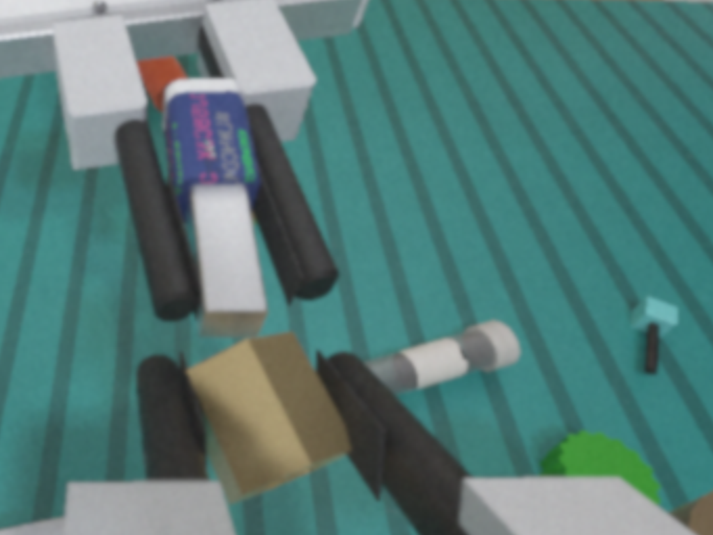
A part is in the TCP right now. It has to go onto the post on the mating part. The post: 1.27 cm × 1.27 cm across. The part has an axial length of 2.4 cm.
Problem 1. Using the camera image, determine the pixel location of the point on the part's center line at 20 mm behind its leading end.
(281,457)
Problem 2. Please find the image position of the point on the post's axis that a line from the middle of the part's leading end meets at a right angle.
(236,355)
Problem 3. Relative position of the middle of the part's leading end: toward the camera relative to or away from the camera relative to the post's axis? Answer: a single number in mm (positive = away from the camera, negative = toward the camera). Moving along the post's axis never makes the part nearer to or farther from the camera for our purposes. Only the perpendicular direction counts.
3
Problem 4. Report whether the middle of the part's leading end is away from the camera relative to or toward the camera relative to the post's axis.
away
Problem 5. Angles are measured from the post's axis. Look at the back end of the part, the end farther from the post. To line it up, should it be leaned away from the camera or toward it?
Toward it
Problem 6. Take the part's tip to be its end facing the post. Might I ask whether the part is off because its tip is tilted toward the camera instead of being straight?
Yes
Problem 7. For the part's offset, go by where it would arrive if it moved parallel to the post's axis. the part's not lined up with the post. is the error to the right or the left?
to the left
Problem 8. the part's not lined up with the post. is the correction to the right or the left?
to the right
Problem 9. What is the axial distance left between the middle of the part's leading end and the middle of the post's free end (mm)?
7 mm
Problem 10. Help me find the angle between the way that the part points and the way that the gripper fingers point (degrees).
51.1°
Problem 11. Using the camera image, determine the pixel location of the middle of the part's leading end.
(234,360)
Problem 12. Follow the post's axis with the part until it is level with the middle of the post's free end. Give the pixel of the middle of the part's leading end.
(229,330)
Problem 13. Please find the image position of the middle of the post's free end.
(232,324)
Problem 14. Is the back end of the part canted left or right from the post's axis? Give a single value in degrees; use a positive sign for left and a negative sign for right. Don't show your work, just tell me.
-18.2
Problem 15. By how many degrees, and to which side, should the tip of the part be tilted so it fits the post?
18.2° to the right
